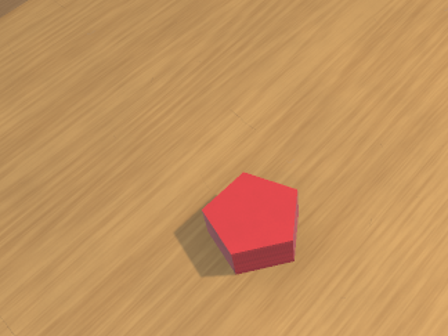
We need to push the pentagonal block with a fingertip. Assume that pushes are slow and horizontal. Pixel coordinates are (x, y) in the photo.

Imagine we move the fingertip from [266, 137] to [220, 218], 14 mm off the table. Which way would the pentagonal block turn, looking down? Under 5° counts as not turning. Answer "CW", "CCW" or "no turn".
CCW
